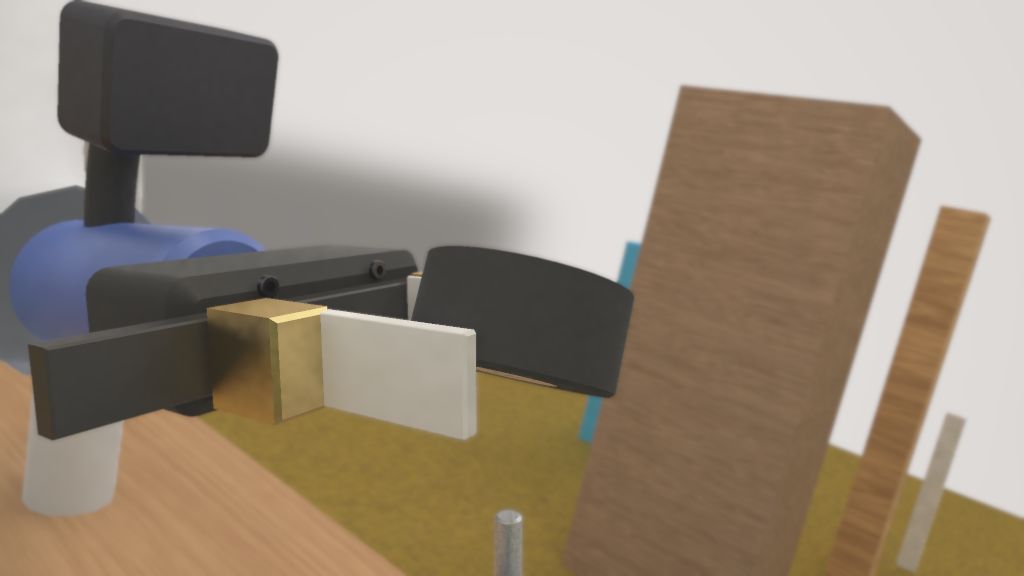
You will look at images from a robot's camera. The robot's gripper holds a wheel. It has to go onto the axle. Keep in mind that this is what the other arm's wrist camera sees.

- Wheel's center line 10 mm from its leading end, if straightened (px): (508, 325)
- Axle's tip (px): (508, 515)

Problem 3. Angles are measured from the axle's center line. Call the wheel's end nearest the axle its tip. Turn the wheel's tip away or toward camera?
away

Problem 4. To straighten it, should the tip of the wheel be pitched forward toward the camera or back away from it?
The tip should be pitched back away from the camera.
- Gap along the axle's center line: 29.8 mm
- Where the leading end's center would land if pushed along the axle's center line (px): (508, 518)
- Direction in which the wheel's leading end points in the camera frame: [-0.22, 0.96, -0.15]
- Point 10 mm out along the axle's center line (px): (508, 468)
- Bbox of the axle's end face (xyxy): [497, 510, 519, 520]
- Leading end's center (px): (508, 375)
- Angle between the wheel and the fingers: 91.1 degrees

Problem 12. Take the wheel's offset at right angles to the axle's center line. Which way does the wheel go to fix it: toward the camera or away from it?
Away from the camera, 1.3 mm.

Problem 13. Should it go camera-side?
No.
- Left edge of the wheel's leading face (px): (404, 352)
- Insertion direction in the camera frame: [0.00, 0.99, 0.16]
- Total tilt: 21.8 degrees
